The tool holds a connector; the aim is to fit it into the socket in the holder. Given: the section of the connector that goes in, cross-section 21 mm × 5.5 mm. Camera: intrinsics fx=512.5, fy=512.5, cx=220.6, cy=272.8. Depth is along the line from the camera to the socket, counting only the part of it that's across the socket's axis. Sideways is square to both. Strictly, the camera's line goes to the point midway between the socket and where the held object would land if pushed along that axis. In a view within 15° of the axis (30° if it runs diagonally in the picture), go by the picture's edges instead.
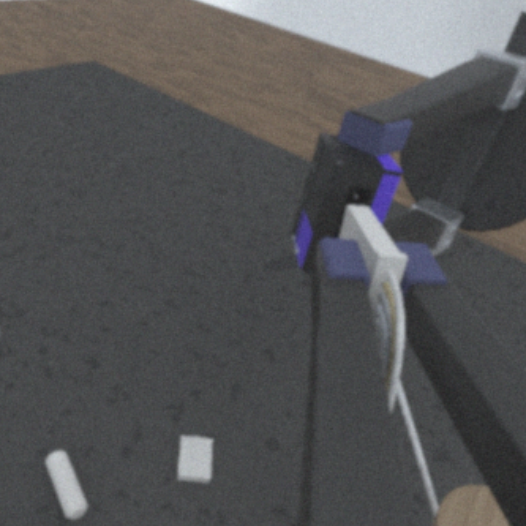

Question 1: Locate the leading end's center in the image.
[348, 241]

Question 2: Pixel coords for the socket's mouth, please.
[348, 223]

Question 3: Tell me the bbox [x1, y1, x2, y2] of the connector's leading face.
[330, 204, 368, 276]

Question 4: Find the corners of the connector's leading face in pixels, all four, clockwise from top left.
[347, 204], [368, 206], [349, 276], [330, 274]

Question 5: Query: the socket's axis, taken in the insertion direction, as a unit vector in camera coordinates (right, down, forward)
[-0.01, -0.55, 0.83]

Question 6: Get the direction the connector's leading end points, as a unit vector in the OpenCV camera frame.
[-0.02, -0.50, 0.86]

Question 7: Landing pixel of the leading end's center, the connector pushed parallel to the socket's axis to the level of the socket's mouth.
[343, 231]

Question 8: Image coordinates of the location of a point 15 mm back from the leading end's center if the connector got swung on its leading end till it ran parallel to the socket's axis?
[361, 272]

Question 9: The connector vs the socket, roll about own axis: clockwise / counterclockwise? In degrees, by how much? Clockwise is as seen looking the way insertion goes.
4° counterclockwise

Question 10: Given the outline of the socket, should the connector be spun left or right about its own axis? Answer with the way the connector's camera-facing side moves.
Right

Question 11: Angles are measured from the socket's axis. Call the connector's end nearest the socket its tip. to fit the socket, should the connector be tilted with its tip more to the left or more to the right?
right

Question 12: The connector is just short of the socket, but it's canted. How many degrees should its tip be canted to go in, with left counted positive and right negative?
-2°

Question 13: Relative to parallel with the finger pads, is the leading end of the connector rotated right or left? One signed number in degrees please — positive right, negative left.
-2

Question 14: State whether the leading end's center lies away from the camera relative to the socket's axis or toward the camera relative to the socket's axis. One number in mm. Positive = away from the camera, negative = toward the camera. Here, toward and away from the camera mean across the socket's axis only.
1.6

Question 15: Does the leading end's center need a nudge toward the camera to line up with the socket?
Yes

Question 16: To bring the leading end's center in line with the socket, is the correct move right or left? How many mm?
2.1 mm right

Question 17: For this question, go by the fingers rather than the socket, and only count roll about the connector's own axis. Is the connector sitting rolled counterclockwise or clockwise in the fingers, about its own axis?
Clockwise

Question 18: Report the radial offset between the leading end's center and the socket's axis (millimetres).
2.6
